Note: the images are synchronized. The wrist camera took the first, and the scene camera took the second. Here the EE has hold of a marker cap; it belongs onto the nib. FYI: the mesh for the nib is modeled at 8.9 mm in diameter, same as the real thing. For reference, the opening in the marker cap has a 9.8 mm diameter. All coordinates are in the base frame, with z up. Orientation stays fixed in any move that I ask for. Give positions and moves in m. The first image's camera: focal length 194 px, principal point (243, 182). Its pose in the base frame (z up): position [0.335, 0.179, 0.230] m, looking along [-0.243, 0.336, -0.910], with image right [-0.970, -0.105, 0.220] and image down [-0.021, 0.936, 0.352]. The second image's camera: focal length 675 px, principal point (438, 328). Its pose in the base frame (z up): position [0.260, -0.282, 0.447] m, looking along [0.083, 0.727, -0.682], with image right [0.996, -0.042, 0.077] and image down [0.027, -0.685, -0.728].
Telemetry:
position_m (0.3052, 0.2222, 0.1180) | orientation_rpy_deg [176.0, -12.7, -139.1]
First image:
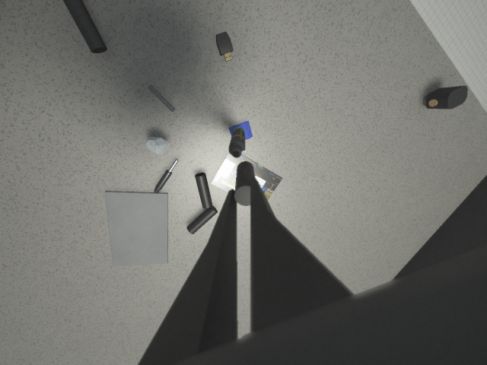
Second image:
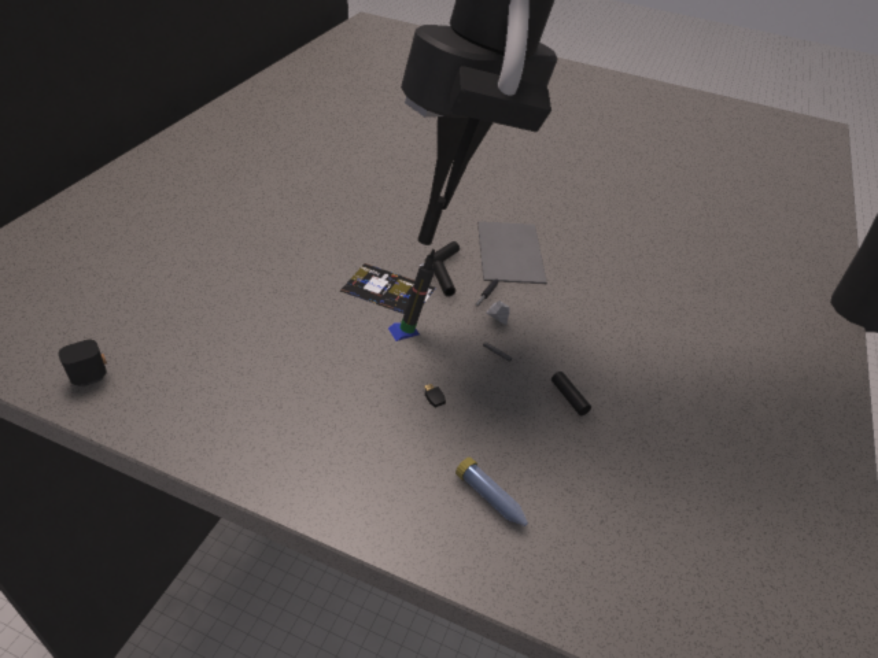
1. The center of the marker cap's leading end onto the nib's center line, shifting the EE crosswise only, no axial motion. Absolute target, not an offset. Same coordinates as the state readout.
(0.3134, 0.2126, 0.1171)

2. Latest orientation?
[176.0, -12.7, -139.1]
